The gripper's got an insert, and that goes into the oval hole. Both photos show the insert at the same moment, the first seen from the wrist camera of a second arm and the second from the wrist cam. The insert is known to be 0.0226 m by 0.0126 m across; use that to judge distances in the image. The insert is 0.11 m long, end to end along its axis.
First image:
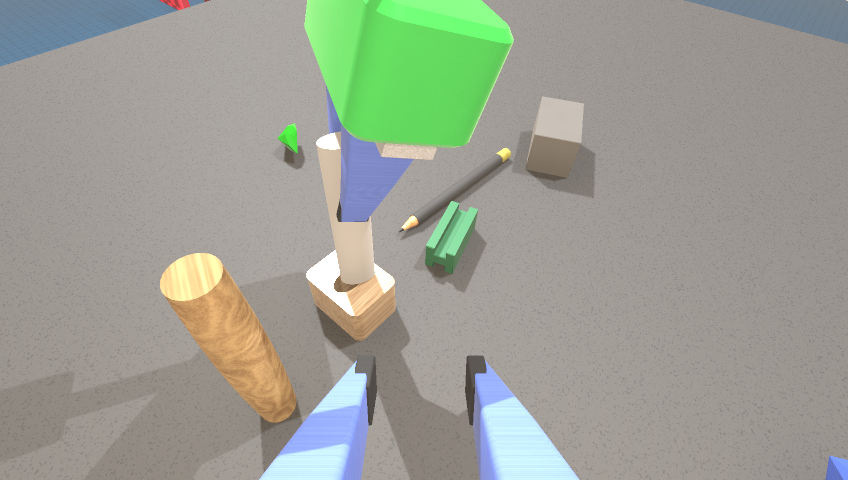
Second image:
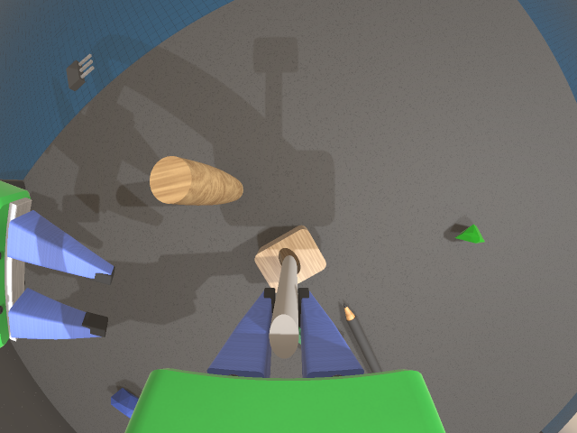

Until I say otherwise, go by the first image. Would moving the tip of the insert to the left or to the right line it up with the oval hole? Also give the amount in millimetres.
6 mm left
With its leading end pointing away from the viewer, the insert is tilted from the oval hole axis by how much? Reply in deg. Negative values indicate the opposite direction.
1
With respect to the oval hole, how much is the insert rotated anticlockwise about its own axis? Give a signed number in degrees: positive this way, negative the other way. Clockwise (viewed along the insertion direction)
-30
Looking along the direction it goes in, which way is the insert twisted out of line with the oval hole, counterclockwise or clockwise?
It's twisted 30° clockwise out of line.
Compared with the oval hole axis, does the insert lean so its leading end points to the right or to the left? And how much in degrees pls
1° left
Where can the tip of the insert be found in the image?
(358, 275)
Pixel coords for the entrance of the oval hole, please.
(349, 279)
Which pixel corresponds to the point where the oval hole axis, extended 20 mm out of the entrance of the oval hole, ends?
(346, 260)
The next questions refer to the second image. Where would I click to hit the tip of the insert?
(289, 268)
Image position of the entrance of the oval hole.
(289, 261)
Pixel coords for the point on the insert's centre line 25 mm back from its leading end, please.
(288, 277)
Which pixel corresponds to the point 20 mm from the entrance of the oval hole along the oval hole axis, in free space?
(289, 267)
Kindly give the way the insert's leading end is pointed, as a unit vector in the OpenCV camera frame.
[0.02, -0.08, 1.00]
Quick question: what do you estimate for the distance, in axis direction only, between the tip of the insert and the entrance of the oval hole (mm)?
2
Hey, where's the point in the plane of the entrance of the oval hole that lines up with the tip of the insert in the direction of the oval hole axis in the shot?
(289, 268)
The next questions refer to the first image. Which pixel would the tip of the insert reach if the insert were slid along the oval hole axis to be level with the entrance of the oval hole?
(358, 277)
